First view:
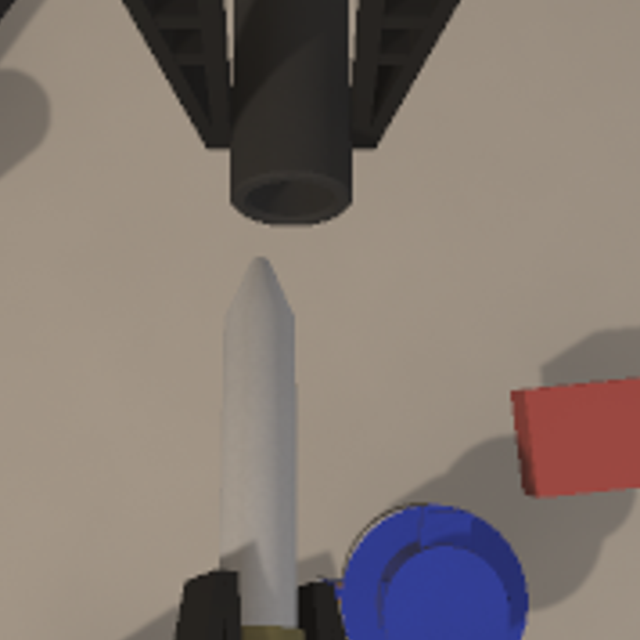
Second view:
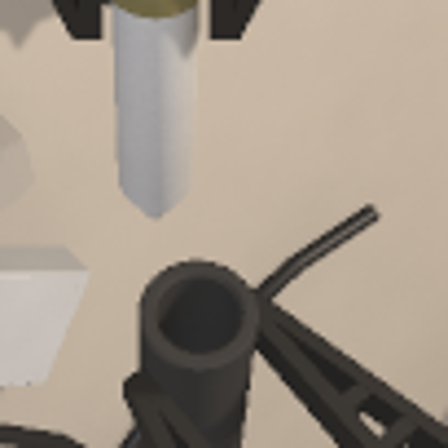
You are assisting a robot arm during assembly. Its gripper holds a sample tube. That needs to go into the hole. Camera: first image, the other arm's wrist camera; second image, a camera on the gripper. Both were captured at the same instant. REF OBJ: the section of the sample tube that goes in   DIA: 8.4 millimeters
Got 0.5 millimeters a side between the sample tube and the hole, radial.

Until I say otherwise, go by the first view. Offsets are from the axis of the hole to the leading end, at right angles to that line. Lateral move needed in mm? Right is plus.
3.5 mm

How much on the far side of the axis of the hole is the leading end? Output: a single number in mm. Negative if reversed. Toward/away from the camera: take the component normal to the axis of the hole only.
12.4

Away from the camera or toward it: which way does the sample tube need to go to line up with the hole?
toward
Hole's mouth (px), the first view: [291, 202]
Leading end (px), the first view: [260, 260]
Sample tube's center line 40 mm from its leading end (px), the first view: [256, 608]
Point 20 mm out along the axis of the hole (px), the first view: [291, 376]
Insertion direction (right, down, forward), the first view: [0.00, -0.92, 0.40]
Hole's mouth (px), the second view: [198, 312]
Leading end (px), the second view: [155, 211]
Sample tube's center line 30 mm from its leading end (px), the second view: [155, 55]
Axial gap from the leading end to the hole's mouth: 1.7 mm
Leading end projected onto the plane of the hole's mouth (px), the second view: [155, 219]
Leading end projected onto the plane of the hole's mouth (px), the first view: [260, 247]
